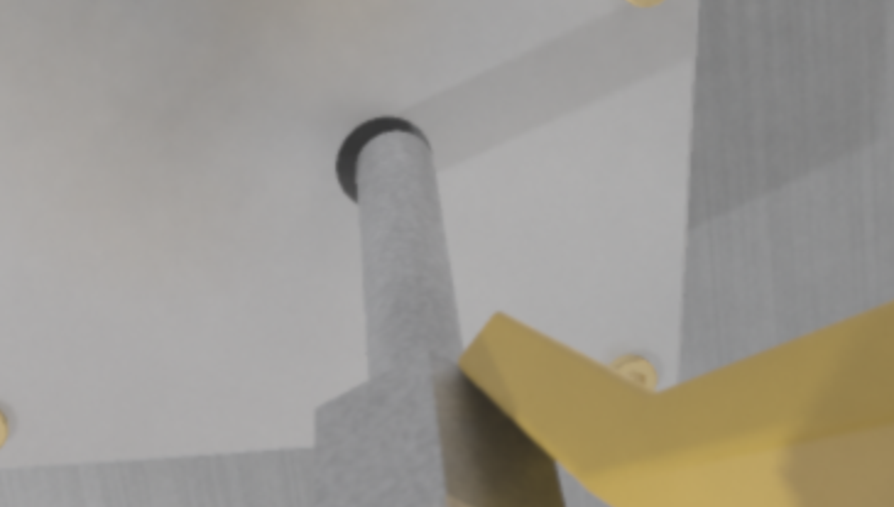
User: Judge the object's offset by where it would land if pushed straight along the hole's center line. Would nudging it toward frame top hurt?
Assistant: Yes
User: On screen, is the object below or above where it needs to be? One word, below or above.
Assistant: above
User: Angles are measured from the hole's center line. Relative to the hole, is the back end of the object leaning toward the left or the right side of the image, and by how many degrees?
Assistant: Toward the left side, 8 degrees
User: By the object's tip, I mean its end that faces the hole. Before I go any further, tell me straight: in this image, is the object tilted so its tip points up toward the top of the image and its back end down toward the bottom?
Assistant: Yes
